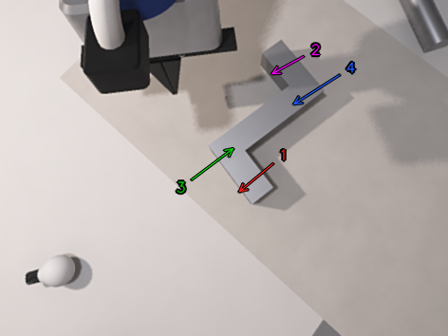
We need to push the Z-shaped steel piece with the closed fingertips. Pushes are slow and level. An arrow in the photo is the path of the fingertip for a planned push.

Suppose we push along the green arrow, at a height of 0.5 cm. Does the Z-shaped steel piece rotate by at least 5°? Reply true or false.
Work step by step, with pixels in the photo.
The push goes from (191, 179) to (232, 148).
In the photo, it goes mostly right.
The center of mass is at (266, 121).
The push's line passes through the center of mass.
Pushing right, through the center of mass, slides it with almost no turn.
Answer: false
